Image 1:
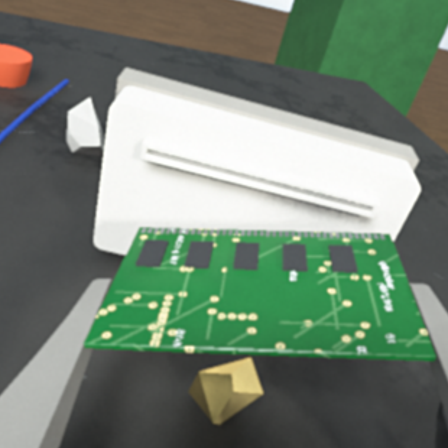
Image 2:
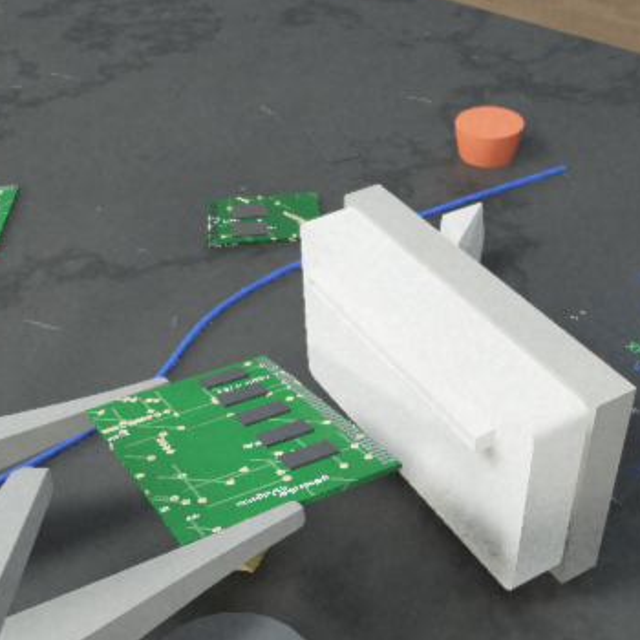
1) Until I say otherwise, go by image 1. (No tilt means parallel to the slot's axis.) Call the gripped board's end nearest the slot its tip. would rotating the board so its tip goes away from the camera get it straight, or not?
no

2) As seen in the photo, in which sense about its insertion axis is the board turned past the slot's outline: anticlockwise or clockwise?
anticlockwise

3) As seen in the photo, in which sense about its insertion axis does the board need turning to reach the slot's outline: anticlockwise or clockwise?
clockwise

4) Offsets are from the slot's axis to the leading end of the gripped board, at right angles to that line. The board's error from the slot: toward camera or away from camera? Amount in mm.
Away from camera, 7.6 mm.

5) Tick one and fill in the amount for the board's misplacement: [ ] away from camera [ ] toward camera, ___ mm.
Away from camera, 7.6 mm
